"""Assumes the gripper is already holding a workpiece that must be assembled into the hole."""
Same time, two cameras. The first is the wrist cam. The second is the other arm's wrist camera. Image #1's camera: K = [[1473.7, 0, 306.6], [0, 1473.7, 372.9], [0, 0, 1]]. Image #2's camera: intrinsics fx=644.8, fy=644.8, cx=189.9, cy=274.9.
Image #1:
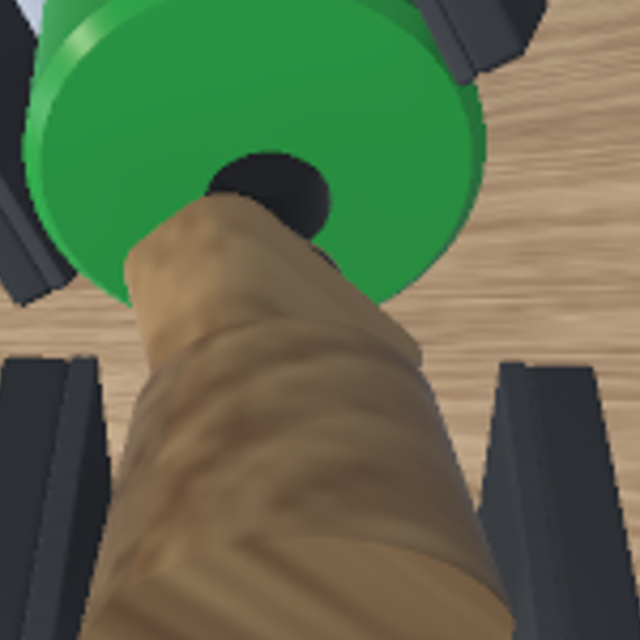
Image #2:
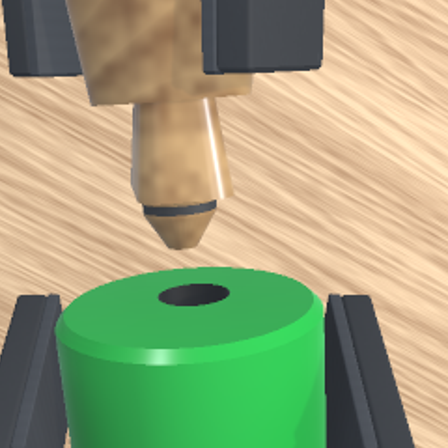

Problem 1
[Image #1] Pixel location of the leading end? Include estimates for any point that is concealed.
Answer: [274, 248]

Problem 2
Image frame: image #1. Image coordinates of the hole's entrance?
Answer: [267, 204]

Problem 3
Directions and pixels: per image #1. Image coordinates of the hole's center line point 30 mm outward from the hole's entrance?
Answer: [280, 428]

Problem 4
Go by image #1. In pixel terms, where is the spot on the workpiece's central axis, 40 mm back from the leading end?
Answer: [294, 599]

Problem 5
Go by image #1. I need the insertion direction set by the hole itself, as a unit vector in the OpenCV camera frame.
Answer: [-0.05, -0.70, 0.72]

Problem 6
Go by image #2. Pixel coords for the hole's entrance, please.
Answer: [193, 294]

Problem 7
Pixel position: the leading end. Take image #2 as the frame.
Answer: [182, 246]

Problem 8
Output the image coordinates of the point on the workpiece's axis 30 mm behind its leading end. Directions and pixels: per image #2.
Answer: [167, 54]

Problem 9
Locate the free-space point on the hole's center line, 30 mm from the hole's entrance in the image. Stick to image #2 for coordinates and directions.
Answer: [180, 113]

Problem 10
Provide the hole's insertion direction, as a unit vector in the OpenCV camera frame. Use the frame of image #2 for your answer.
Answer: [0.07, 0.96, 0.28]

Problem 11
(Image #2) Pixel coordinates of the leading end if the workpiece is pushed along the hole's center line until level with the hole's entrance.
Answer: [186, 297]

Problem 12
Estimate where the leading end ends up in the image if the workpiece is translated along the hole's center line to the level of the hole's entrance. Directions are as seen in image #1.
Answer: [271, 189]

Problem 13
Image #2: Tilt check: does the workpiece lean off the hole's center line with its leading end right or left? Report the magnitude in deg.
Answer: 0.0°

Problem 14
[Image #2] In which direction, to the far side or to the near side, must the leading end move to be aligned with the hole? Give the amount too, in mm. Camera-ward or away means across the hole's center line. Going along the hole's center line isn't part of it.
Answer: far side, 1.3 mm

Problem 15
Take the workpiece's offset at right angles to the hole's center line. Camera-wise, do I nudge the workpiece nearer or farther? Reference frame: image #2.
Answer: farther

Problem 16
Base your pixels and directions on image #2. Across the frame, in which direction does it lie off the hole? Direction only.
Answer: left

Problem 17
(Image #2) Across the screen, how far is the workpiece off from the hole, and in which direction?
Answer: 1.3 mm to the left

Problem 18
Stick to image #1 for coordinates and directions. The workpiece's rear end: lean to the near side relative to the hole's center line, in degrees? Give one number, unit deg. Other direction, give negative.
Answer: 0.0
